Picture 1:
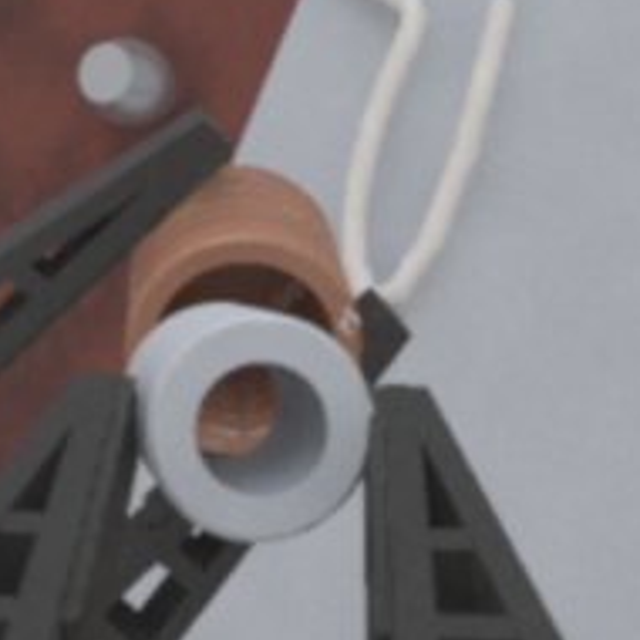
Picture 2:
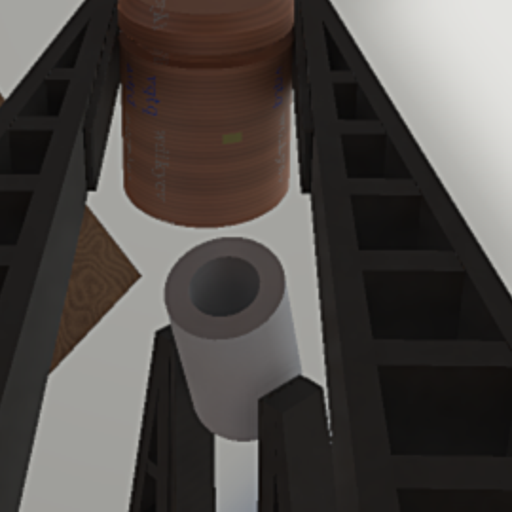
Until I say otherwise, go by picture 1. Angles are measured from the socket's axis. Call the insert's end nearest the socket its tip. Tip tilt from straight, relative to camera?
16.4° away from the camera.
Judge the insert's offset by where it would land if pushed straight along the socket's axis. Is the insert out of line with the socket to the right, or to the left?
left
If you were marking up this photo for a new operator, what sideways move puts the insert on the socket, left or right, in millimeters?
Right, 2.3 mm
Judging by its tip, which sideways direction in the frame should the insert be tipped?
Right
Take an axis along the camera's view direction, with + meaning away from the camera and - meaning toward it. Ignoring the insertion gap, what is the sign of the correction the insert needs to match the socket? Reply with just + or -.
+
